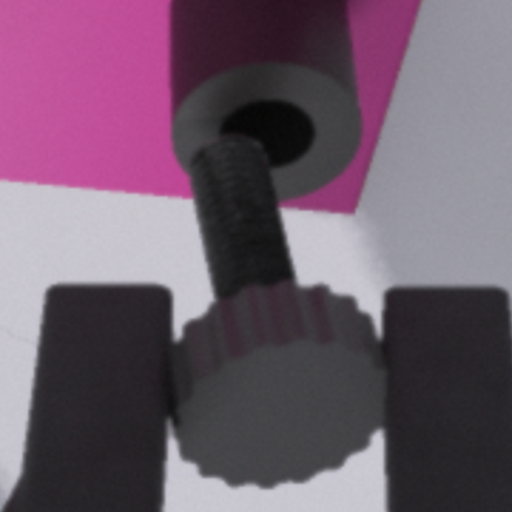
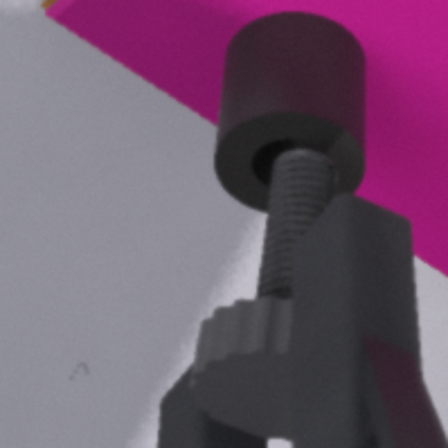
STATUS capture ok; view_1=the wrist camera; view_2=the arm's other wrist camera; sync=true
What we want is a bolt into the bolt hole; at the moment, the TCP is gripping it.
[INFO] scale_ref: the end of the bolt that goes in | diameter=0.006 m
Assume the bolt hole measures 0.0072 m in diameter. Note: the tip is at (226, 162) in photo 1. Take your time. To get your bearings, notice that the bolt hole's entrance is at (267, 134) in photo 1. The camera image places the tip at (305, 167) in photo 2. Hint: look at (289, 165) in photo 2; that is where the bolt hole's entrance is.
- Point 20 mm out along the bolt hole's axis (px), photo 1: (282, 346)
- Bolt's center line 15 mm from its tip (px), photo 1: (262, 319)
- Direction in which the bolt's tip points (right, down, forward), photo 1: [-0.20, -0.56, 0.80]
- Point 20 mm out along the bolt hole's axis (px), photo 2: (279, 342)
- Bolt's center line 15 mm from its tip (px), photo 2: (288, 310)
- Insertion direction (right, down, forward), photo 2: [0.02, -0.61, 0.79]
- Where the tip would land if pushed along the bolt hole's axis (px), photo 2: (306, 146)
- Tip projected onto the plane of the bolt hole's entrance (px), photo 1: (225, 136)

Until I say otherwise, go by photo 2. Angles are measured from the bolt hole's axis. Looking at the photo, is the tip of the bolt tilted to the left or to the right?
To the right.

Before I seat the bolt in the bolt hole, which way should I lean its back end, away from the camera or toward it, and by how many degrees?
Toward the camera, by 6 degrees.

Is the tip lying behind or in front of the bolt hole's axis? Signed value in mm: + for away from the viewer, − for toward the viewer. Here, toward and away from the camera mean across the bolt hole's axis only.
-2.7

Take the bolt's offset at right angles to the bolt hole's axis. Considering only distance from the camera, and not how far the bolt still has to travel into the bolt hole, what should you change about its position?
Move it farther from the camera
